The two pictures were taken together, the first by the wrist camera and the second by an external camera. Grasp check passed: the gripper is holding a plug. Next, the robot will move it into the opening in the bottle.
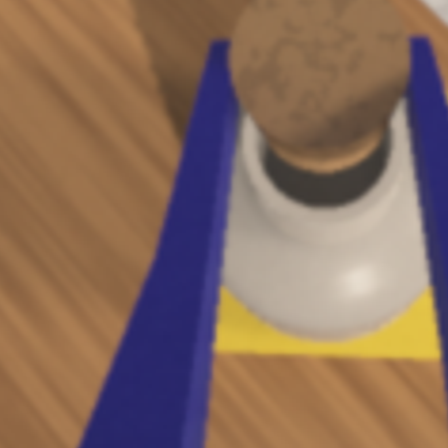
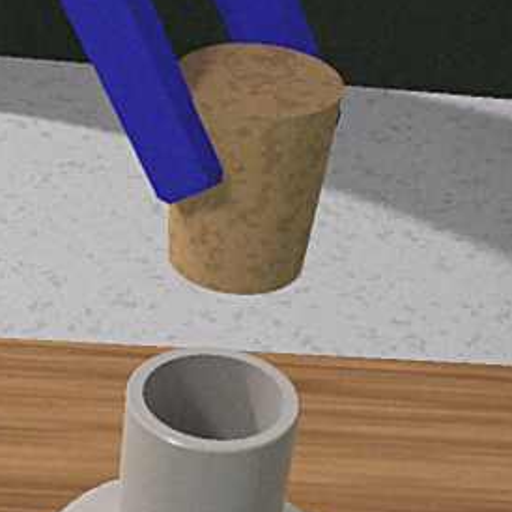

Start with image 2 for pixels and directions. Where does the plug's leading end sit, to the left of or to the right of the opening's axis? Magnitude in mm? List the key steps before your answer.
Bottom at (235, 257), opening at (213, 395)
Gap along the axis ≈ 27.6 mm
Pushed straight in, it lands at (217, 398)
Its miss has a component of 4.1 px to the right
Scale that way ≈ 5.99 px/mm
Offset = 4.1 / 5.99 = 0.7 mm
Answer: right, 0.7 mm
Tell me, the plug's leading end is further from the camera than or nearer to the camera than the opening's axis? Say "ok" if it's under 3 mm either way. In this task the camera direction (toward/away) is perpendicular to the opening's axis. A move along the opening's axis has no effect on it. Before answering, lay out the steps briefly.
Bottom at (235, 257), opening at (213, 395)
Gap along the axis ≈ 27.6 mm
Pushed straight in, it lands at (217, 398)
Its miss has a component of 1.8 px nearer to the camera
Scale that way ≈ 3.57 px/mm
Offset = 1.8 / 3.57 = 0.5 mm
Answer: ok
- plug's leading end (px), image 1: (322, 101)
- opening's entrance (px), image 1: (324, 137)
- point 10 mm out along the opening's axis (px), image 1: (323, 127)
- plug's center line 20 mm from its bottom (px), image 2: (250, 142)
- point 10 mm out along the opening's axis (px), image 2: (219, 347)
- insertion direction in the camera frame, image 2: [-0.04, 0.79, 0.61]
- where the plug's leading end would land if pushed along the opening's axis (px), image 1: (324, 133)
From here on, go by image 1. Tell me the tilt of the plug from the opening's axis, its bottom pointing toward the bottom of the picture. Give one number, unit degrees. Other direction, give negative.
0
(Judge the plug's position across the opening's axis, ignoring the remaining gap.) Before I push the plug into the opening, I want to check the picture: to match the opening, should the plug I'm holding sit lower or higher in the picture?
lower
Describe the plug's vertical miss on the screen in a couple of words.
Too far up
